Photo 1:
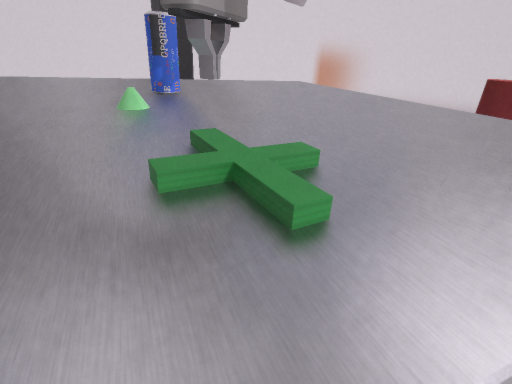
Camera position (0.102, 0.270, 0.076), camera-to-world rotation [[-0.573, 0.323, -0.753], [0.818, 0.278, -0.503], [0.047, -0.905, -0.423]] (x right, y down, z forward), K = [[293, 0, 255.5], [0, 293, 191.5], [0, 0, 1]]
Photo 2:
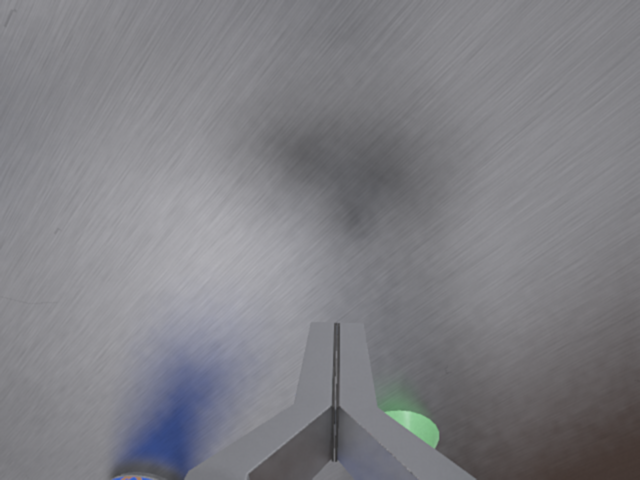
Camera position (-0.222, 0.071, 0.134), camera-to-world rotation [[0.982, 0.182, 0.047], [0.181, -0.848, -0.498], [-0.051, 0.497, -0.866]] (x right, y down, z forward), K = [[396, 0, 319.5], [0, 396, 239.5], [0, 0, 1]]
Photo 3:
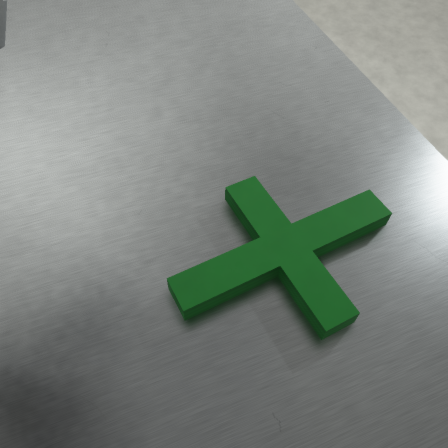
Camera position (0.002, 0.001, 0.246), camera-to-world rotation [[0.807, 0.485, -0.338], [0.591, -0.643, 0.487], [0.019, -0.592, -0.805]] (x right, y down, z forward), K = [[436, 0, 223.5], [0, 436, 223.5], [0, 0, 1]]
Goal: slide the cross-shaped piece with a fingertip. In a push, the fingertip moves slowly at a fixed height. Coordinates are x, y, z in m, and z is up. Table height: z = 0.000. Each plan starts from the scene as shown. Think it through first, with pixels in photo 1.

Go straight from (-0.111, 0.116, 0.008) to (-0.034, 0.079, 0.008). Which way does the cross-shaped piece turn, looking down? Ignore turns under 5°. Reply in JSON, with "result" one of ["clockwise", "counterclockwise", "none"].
Center of mass: (241, 163)
Path: (247, 137) to (151, 146)
Looking along the push, its line passes 0.057 m right of the center of mass.
Pushing on the right turns it counterclockwise.
Answer: {"result": "counterclockwise"}

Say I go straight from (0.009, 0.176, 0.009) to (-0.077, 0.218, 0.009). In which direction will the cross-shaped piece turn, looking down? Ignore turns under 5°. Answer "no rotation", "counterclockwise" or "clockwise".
Center of mass: (241, 163)
Path: (202, 202) to (343, 174)
Looking along the push, its line passes 0.049 m right of the center of mass.
Pushing on the right turns it counterclockwise.
Answer: counterclockwise

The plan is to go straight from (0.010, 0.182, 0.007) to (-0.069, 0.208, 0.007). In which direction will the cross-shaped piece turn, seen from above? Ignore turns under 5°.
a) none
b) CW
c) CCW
Center of mass: (241, 163)
Path: (209, 208) to (323, 176)
Looking along the push, its line passes 0.048 m right of the center of mass.
Pushing on the right turns it counterclockwise.
Answer: c

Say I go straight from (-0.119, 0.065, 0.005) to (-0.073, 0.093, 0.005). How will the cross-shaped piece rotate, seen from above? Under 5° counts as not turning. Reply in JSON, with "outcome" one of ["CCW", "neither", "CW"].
Center of mass: (241, 163)
Path: (212, 129) to (199, 143)
Looking along the push, its line passes 0.041 m right of the center of mass.
Pushing on the right turns it counterclockwise.
Answer: {"outcome": "CCW"}

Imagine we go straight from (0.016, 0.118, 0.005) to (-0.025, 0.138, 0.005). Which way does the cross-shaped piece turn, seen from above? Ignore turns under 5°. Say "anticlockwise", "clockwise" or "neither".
Center of mass: (241, 163)
Path: (120, 183) to (197, 172)
The line of the push goes through the center of mass.
That leaves almost no lever to turn it.
Answer: neither
